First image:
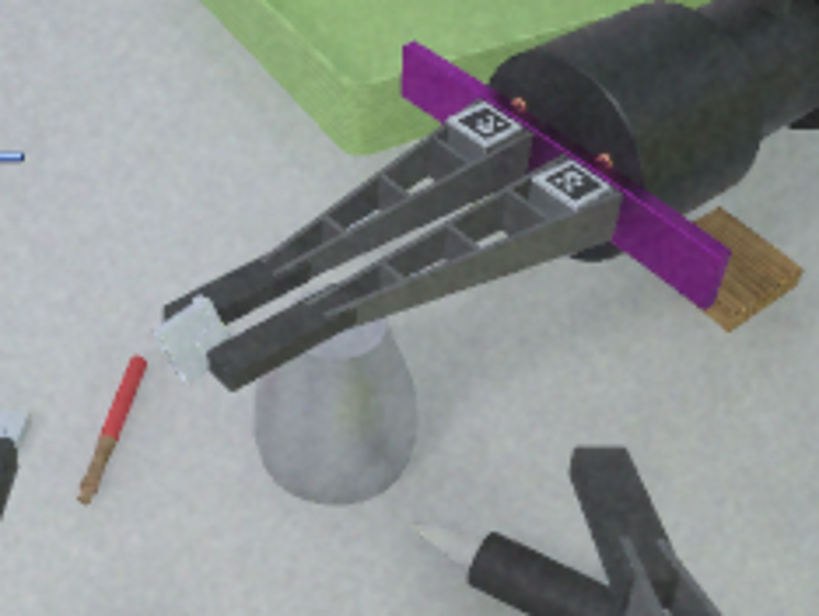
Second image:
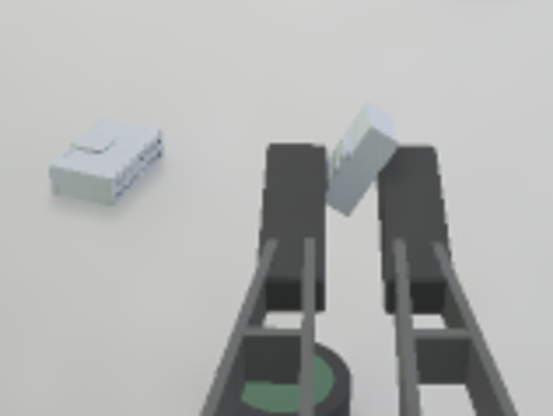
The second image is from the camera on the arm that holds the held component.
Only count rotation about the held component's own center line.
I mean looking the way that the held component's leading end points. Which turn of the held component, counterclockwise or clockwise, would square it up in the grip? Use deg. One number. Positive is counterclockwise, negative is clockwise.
31.2
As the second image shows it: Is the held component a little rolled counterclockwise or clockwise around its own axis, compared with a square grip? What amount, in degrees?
clockwise, 31.2°
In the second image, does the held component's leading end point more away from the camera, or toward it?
away
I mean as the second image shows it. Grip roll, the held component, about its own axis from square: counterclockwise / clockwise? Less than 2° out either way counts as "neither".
clockwise
